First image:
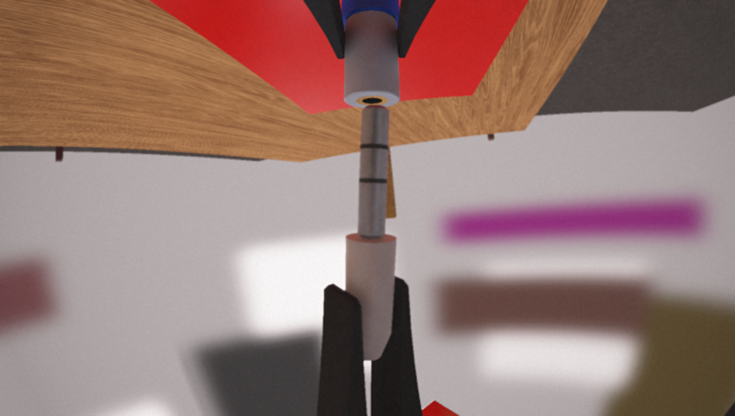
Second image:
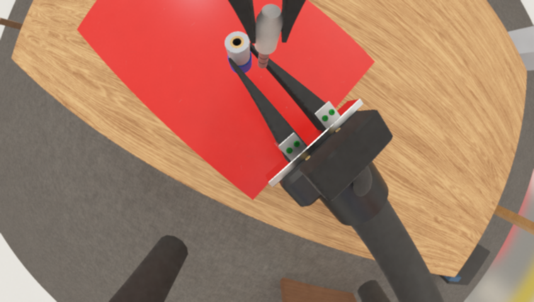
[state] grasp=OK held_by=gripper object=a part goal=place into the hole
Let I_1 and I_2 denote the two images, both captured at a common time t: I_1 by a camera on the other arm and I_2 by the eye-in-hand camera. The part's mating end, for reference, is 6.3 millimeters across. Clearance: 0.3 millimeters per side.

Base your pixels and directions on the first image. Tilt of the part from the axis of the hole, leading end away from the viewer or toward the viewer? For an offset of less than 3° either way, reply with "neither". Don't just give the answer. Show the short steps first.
If it were straight, the part would be seen about 73° from end-on
It's seen about 75° from end-on
Its tail end leans 75 - 73 = 2° away from the viewer, so its leading end points toward the viewer
Final answer: neither
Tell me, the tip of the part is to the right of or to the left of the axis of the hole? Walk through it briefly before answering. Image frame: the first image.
Leading end at [375, 107], hole at [372, 100]
Gap along the axis ≈ 11.2 mm
Pushed straight in, it lands at [374, 63]
Its miss has a component of 3.3 px to the right
Scale that way ≈ 3.49 px/mm
Offset = 3.3 / 3.49 = 0.9 mm
Final answer: Right
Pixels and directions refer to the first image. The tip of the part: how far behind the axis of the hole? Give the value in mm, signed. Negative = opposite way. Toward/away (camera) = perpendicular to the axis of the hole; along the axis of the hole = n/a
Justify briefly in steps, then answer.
The first image: leading end at [375, 107], hole at [372, 100]
The second image: leading end at [262, 64], hole at [236, 41]
Let g be the gap along the axis, d the offset away from the first image's camera, and s the offset to the right in the first image
s ≈ 0.9 mm
In the first image it looks 1.5 mm out along the axis: 0.95 g + 0.31 d = 1.5
In the second image it looks -18.6 mm out along the axis: 0.42 g + 0.78 d - 0.46 s = -18.6
Solving: g = 11.1 mm, d = -29.3 mm
Final answer: -29.3
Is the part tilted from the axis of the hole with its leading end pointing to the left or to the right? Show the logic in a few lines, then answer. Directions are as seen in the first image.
Leading end at [375, 107]
50 mm back along its center line: [368, 315]
If it were straight, that would be at [379, 318]
The difference has a component of 11.1 px to the left
At about 4.08 px/mm, that's 11.1 / 4.08 = 2.7 mm
Its tail end leans asin(2.7 / 50) = 3° that way, so its leading end points to the right
Final answer: Right
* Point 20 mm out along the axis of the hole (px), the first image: [373, 158]
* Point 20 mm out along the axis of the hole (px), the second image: [234, 30]
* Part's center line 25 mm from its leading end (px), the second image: [264, 48]
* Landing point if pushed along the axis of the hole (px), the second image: [261, 69]
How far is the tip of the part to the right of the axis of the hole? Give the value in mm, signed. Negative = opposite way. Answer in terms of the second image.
17.1
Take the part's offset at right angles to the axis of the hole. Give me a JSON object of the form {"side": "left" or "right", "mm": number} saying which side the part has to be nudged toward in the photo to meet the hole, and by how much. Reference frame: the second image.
{"side": "left", "mm": 17.1}
